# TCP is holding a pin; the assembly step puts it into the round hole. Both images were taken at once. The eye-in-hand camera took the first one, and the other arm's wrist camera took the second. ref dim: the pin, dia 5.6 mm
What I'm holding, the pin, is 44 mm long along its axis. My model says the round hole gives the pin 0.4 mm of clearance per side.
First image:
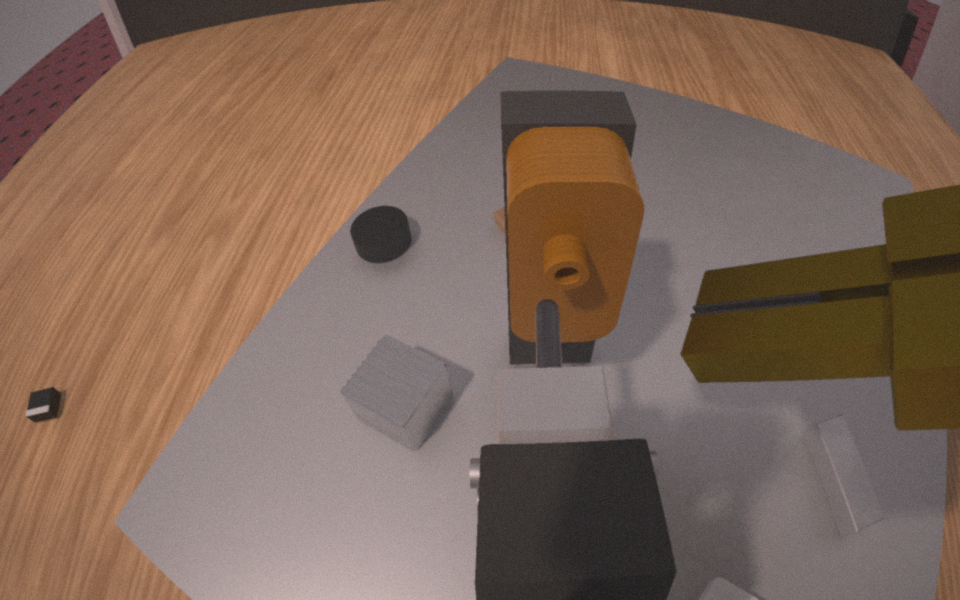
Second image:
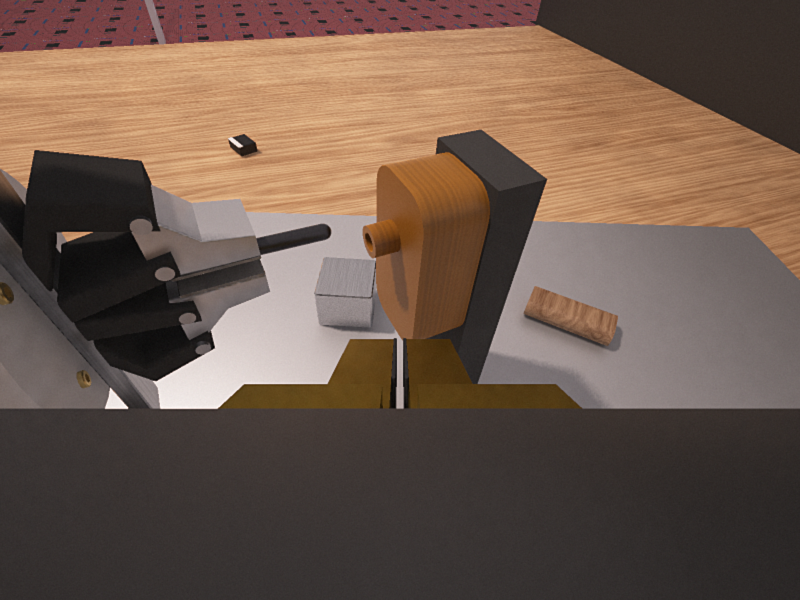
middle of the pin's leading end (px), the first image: (546, 301)
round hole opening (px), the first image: (567, 276)
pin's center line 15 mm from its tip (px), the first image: (548, 356)
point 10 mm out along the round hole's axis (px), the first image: (570, 307)
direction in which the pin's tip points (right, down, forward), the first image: [0.04, -0.79, 0.61]
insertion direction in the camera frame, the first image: [0.02, -0.79, 0.61]
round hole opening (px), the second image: (368, 242)
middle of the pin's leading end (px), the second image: (330, 230)
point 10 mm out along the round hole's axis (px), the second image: (341, 249)
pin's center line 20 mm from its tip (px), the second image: (270, 243)
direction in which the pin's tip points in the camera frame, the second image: [0.91, -0.27, 0.32]
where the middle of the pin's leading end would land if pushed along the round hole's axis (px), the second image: (361, 222)
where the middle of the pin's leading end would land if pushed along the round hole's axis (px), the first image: (544, 265)
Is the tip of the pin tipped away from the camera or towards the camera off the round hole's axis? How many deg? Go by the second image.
towards, 0.6 degrees
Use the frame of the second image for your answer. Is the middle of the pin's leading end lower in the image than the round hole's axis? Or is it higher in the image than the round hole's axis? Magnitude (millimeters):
higher, 7.0 mm
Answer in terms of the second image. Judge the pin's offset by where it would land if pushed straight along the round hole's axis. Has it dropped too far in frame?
No
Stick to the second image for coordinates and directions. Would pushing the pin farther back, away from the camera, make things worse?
Yes
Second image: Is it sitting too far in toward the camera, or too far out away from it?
Too far out away from it
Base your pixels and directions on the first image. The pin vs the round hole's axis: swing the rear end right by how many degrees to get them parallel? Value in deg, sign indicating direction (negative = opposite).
1.0
